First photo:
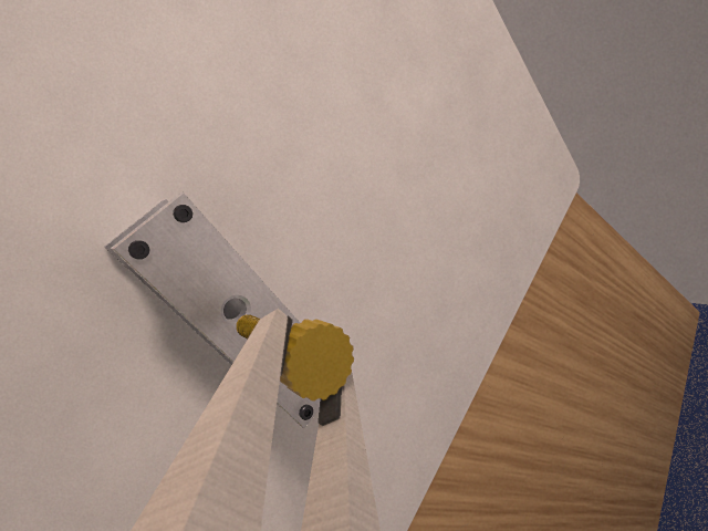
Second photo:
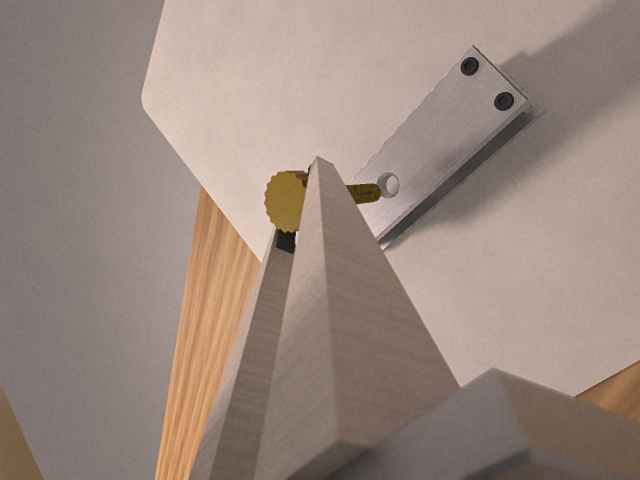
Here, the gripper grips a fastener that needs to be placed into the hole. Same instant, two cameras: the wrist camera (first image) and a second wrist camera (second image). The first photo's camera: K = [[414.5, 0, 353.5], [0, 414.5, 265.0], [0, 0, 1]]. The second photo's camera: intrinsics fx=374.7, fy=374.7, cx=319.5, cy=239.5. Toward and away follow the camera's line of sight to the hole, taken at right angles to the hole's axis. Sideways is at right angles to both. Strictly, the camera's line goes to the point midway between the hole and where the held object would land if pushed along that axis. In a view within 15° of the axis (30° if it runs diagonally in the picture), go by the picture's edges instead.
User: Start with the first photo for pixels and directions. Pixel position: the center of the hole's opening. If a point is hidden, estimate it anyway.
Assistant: (236, 310)
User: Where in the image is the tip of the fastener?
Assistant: (246, 325)
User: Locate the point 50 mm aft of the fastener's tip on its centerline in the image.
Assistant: (317, 359)
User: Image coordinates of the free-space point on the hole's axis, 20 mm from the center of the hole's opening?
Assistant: (255, 318)
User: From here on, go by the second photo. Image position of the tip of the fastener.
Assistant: (373, 192)
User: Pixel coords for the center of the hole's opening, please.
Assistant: (387, 185)
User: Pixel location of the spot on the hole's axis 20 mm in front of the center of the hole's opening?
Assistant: (364, 187)
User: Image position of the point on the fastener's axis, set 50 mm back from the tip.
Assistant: (290, 201)
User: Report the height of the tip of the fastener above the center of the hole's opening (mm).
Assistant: 17.2 mm
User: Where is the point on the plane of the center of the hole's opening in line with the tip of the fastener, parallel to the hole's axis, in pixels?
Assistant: (393, 190)
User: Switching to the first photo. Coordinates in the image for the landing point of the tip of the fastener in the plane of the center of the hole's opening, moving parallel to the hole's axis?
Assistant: (230, 317)
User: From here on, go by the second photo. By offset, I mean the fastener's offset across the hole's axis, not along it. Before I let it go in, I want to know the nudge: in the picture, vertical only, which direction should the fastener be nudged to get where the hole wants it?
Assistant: Up
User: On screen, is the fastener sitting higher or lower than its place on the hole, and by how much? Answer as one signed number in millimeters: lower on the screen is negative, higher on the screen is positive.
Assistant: -2.5 mm
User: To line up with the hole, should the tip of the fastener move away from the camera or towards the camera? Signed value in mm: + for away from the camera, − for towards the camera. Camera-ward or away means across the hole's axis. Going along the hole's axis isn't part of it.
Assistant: 2.5
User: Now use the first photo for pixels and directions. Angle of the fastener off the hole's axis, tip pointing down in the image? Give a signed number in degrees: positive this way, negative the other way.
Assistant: 0
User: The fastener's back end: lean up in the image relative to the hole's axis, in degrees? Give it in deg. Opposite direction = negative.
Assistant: 0
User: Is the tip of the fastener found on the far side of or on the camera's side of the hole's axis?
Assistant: Camera's side
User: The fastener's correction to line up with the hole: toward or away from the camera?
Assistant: Away
